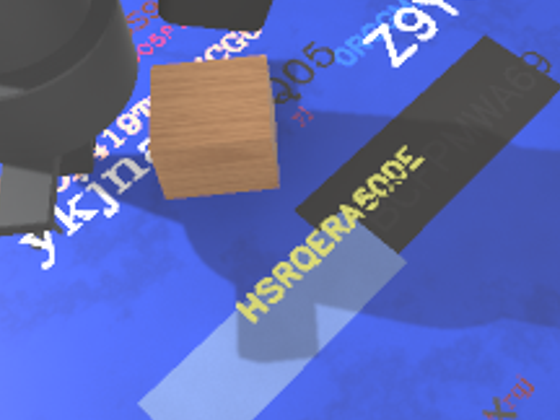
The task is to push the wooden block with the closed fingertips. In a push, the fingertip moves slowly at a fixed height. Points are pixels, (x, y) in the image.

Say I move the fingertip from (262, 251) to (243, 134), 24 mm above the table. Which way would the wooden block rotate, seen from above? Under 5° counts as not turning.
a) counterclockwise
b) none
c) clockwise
a
